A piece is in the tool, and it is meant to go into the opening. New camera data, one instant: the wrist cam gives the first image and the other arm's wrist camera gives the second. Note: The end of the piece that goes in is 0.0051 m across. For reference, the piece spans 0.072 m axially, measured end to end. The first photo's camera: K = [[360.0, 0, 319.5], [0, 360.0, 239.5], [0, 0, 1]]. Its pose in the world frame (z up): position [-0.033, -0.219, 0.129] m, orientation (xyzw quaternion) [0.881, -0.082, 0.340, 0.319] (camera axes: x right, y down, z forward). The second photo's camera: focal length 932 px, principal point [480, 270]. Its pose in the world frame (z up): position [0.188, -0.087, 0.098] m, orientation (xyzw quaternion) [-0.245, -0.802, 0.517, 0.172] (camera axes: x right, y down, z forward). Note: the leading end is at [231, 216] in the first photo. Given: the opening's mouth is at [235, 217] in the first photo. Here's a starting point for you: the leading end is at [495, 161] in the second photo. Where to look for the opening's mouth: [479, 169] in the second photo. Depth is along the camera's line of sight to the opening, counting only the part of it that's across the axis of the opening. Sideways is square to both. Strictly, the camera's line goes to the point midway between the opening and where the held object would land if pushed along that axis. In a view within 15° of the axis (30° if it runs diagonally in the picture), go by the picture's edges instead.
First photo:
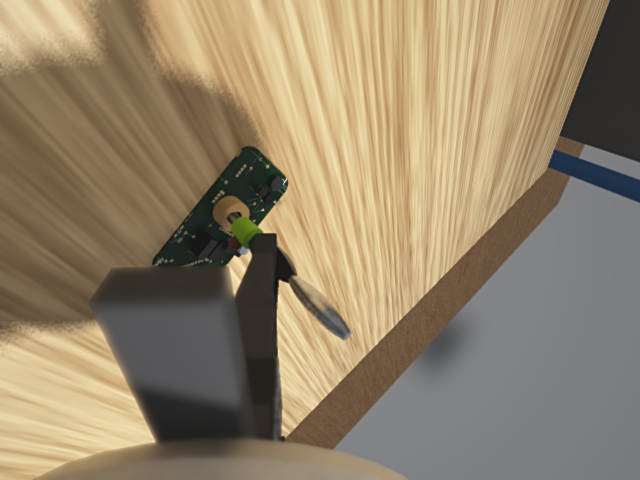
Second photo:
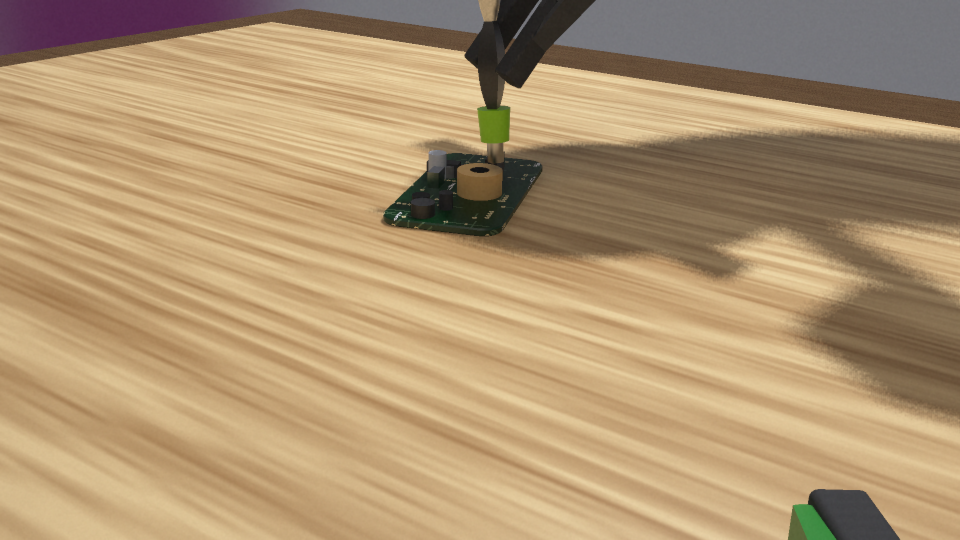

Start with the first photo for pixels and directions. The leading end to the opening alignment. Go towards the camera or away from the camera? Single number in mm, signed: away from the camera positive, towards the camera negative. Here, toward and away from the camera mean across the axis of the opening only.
4.9
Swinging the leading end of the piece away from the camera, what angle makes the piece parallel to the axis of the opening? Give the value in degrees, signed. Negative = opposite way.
5
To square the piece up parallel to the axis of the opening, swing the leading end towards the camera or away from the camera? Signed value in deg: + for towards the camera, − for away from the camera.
-5
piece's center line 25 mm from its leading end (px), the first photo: [265, 251]
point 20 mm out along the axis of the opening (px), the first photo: [261, 240]
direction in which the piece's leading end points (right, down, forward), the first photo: [-0.65, -0.58, 0.49]
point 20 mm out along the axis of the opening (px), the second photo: [481, 106]
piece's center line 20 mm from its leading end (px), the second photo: [493, 96]
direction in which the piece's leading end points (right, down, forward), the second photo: [0.04, 0.94, 0.33]
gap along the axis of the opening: 3.1 mm
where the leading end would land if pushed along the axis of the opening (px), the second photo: [495, 171]
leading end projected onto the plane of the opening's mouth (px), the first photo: [228, 213]
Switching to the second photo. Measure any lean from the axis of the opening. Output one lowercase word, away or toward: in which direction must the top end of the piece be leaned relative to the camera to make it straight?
toward
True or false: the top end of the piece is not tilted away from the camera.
False
